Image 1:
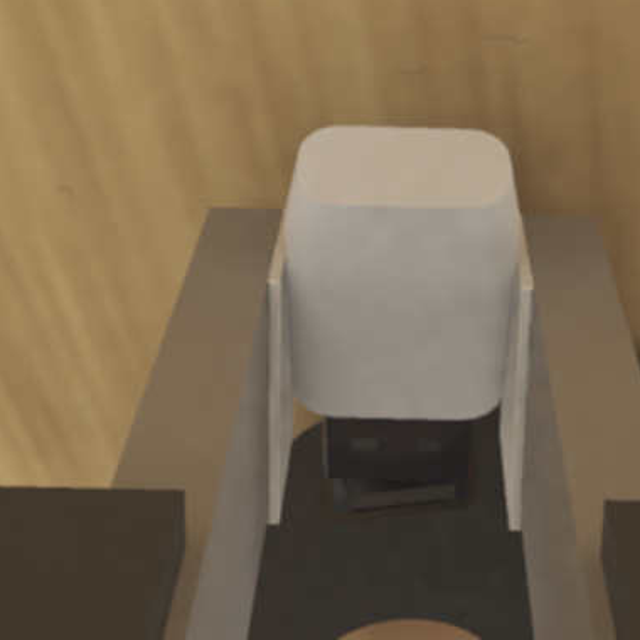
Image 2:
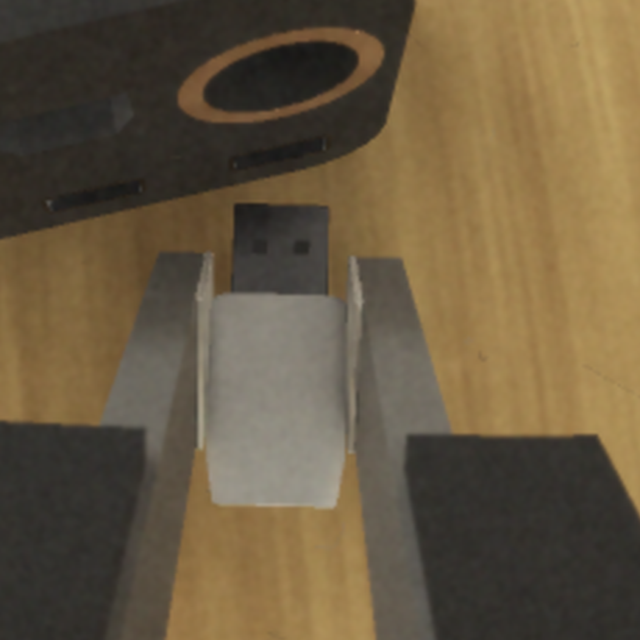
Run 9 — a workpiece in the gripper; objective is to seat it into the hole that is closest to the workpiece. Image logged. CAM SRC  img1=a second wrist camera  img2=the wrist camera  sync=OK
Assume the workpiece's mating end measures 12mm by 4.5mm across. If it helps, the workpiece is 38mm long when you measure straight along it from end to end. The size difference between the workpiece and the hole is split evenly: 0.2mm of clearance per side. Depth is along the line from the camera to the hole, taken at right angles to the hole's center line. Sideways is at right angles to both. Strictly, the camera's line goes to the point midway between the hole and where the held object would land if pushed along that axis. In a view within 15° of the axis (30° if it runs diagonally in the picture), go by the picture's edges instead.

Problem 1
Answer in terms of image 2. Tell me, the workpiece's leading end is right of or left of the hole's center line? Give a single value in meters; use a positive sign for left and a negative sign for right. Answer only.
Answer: +0.002
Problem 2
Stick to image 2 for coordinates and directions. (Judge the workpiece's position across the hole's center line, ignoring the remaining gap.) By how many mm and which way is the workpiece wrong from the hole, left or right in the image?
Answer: 2 mm left
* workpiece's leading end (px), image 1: [396, 458]
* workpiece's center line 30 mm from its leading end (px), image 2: [275, 444]
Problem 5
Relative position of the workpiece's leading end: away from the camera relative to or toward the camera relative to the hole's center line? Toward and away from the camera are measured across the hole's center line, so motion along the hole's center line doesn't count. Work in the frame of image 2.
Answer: toward
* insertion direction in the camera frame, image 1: [0.23, 0.64, 0.73]
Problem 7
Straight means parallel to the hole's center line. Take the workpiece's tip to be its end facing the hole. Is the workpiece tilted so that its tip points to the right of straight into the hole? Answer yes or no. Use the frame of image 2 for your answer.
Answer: yes
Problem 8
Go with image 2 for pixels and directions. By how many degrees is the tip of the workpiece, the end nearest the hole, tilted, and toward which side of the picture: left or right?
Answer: 15° to the right
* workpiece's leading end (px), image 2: [281, 208]
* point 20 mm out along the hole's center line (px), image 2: [316, 297]
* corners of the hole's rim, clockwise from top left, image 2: [233, 157], [326, 136], [325, 149], [234, 169]
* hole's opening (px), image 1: [400, 483]
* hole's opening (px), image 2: [280, 153]
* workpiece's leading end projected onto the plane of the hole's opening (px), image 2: [266, 149]
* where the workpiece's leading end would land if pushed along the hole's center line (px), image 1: [418, 506]
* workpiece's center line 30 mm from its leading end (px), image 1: [402, 235]
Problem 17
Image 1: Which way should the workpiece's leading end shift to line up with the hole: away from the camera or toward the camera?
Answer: away
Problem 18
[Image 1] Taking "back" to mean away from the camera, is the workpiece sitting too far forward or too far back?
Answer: too far forward
